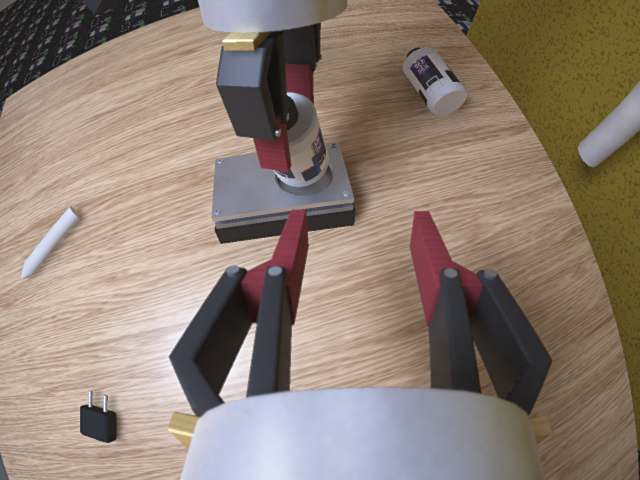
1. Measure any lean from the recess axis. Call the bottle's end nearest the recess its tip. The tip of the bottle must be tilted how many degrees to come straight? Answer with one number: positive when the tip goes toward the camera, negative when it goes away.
+17°

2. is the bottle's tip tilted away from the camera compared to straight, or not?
yes

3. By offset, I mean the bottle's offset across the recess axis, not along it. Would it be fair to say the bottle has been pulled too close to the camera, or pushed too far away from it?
pushed

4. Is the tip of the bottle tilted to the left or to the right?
The tip is tilted to the right.

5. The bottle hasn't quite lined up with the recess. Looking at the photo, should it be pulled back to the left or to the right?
It should be pulled back to the right.

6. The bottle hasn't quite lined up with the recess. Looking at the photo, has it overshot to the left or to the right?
It has overshot to the left.

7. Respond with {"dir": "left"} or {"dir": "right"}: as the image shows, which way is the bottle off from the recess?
{"dir": "left"}
